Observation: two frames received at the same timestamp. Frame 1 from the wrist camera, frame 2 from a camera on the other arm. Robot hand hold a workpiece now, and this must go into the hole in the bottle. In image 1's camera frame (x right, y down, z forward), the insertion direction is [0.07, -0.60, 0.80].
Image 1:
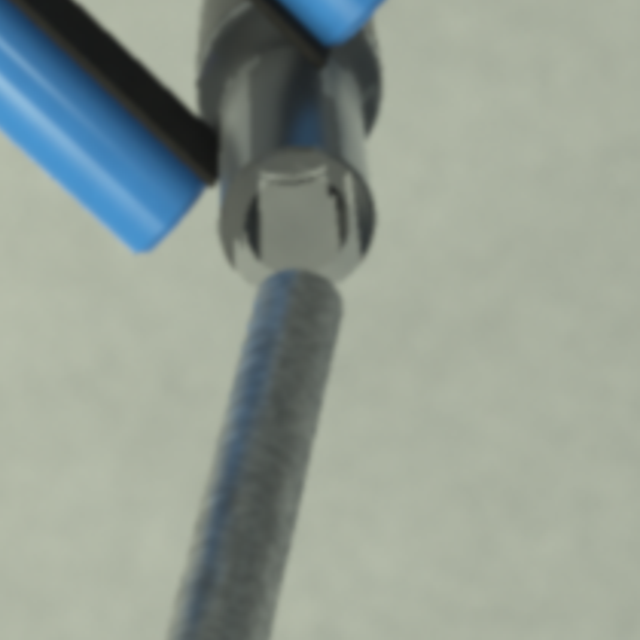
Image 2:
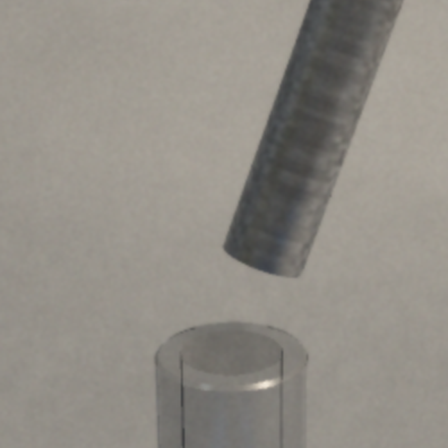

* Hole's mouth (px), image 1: (296, 225)
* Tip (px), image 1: (299, 304)
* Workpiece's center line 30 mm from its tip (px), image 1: (240, 542)
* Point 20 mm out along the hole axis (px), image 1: (301, 312)
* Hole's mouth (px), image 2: (231, 351)
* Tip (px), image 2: (262, 259)
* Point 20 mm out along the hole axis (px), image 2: (229, 152)
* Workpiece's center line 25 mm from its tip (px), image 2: (351, 15)
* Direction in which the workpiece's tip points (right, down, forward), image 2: [-0.34, 0.92, 0.19]
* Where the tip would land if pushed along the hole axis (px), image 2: (262, 338)
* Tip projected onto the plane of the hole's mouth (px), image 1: (297, 268)
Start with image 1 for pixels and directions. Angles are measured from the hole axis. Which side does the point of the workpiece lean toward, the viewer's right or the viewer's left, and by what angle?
The viewer's right, 11°
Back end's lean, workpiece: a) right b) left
b
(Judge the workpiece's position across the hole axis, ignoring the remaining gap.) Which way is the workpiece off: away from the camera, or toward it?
away
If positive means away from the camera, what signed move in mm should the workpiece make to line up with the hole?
-4 mm
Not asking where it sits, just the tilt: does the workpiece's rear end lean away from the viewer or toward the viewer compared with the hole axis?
Away
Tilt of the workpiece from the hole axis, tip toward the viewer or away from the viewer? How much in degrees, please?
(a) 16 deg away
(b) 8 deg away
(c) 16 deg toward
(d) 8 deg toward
c
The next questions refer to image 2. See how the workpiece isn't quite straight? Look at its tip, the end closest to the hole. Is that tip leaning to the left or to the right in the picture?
Left
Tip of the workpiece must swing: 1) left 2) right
2
